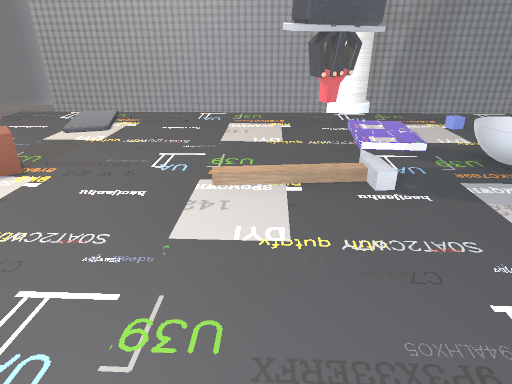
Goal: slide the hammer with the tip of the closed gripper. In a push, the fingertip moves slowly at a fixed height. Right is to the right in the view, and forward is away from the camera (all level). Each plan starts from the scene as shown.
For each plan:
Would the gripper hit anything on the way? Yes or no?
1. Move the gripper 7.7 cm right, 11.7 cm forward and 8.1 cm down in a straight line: Yes
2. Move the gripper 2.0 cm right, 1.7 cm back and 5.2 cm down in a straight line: No
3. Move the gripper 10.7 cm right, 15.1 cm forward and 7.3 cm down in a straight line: Yes
